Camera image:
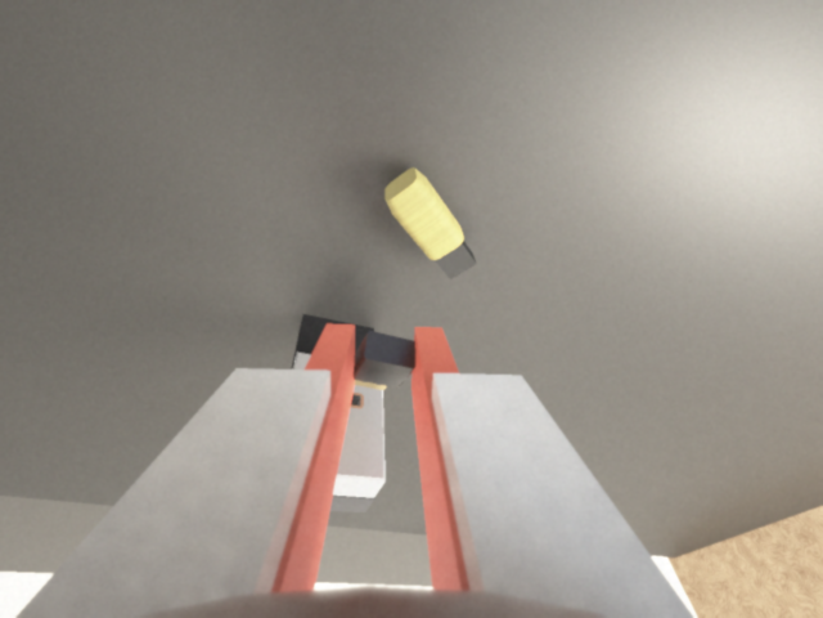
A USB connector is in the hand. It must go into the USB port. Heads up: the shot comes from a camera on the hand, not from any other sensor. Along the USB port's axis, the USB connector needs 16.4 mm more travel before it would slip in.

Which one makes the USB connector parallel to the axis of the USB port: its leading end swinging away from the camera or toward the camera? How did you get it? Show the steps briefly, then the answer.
Leading end at (368, 382)
30 mm back along its center line: (391, 350)
If it were straight, that would be at (394, 326)
The difference has a component of 19.6 px toward the camera
At about 2.15 px/mm, that's 19.6 / 2.15 = 9.1 mm
Its back end leans asin(9.1 / 30) = 18° that way, so its leading end points away from the camera
=> Toward
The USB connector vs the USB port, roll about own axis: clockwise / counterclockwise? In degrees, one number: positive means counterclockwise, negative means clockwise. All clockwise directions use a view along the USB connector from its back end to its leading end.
-3
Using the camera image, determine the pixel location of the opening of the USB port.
(345, 398)
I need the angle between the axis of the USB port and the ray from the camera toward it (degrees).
36
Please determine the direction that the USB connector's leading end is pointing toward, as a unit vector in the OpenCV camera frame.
[-0.32, 0.48, 0.81]
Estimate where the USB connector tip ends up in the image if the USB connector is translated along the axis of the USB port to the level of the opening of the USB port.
(357, 406)
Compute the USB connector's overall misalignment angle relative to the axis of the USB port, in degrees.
18
